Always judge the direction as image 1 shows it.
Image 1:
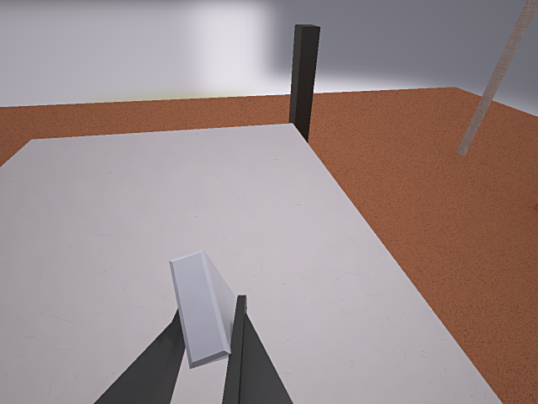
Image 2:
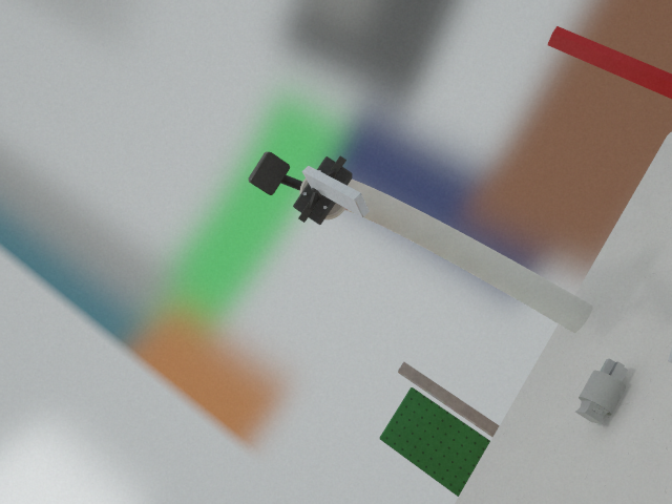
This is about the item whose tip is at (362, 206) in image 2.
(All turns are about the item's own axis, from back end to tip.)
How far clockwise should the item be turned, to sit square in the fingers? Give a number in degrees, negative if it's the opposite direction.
18
